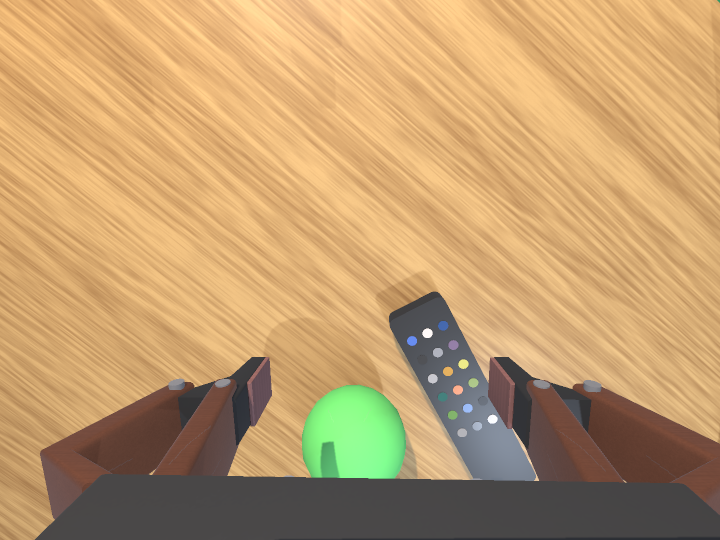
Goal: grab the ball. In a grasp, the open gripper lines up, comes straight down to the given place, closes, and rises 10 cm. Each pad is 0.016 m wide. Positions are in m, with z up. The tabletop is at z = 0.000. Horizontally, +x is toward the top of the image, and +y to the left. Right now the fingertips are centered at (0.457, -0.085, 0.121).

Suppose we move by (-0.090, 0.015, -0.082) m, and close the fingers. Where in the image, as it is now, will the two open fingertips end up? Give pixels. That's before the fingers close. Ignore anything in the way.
(290, 440) and (416, 442)

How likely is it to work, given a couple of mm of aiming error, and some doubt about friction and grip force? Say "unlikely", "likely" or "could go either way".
likely

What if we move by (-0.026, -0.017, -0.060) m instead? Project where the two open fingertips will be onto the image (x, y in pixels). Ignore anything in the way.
(333, 369) and (482, 369)

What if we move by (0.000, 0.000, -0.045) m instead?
(296, 334) and (459, 334)

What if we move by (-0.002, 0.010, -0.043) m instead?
(276, 340) and (440, 340)

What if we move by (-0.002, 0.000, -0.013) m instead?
(280, 365) and (478, 365)

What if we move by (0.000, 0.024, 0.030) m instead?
(166, 421) and (440, 423)

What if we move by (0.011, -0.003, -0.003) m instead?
(279, 347) and (496, 347)

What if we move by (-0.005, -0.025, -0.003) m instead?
(333, 385) and (549, 386)

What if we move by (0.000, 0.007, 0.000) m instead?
(253, 375) and (470, 376)
